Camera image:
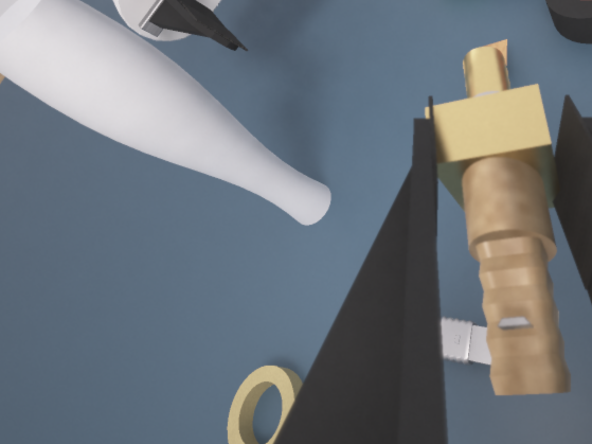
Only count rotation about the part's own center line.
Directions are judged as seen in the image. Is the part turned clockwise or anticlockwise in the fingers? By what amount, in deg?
Anticlockwise, 18°
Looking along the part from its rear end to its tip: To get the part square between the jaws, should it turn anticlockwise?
No
